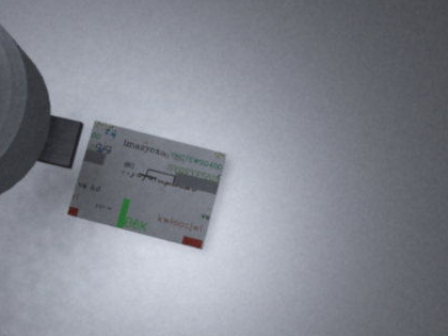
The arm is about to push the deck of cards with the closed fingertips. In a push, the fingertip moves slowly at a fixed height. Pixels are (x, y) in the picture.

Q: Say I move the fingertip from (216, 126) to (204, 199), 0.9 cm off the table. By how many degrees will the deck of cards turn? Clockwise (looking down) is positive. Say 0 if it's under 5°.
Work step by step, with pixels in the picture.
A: In the picture, it goes mostly down.
The center of mass is at (148, 185).
The push's line passes right of the center of mass.
Pushing down, right of the center of mass, turns it clockwise.
Answer: 34
